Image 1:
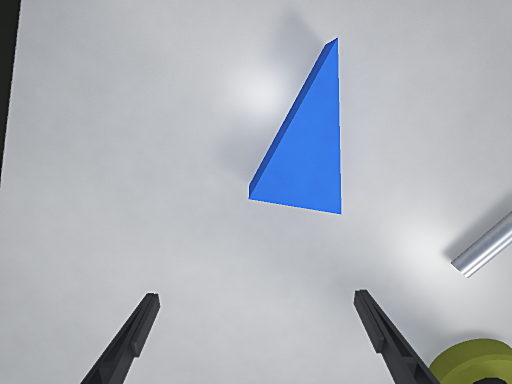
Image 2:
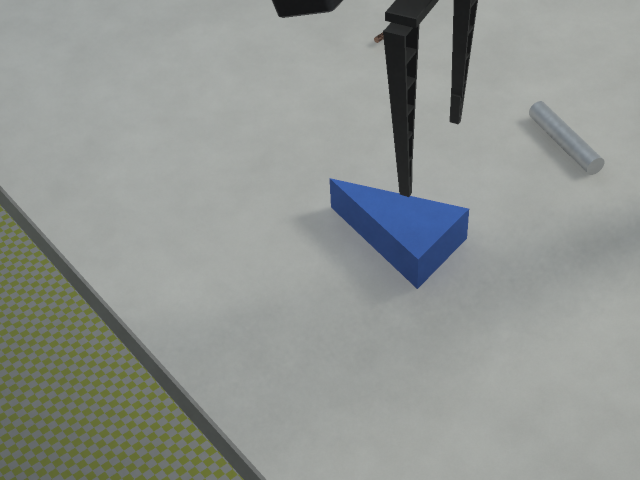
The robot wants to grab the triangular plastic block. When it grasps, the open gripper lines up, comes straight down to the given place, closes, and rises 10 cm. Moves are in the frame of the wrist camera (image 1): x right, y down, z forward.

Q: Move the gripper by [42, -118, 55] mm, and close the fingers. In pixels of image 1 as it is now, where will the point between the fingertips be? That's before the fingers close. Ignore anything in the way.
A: [330, 54]

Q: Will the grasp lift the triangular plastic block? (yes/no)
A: yes
